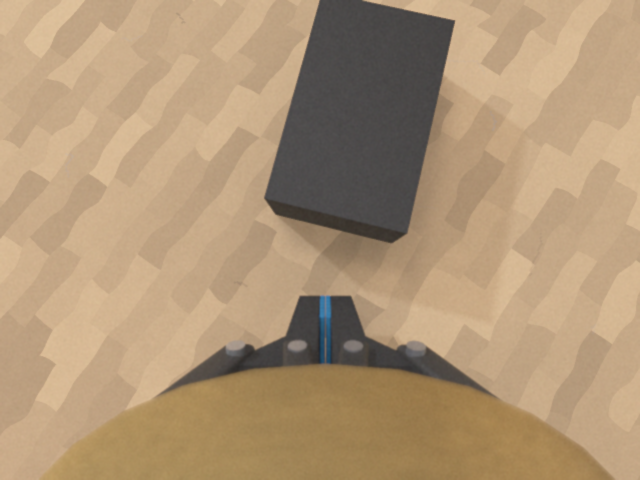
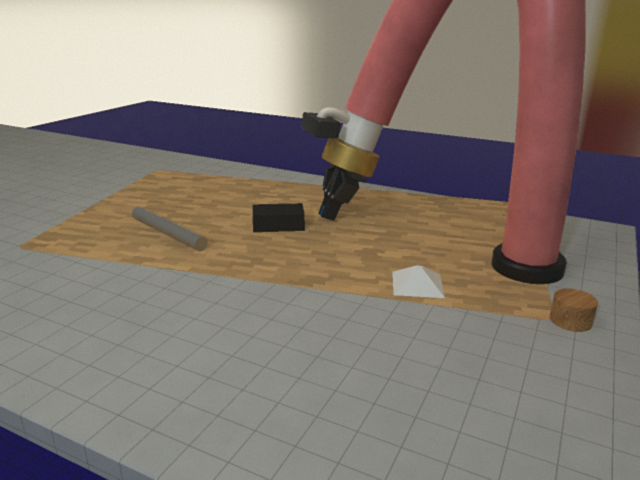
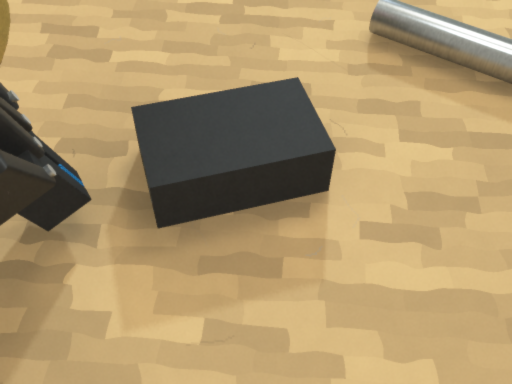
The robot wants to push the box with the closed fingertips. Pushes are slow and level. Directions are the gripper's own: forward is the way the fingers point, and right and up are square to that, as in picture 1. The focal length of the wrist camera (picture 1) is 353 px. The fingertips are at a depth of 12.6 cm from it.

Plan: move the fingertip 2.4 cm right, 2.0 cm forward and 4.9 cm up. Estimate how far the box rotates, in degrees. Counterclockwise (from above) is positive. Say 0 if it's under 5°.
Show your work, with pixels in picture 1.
The push goes from [325, 323] to [388, 178].
In picture 1, it goes mostly up.
The center of mass is at [358, 124]. Projected to the push's height, it's at [357, 129].
The push's line passes right of the center of mass.
Pushing up, right of the center of mass, turns it counterclockwise.
Answer: 21
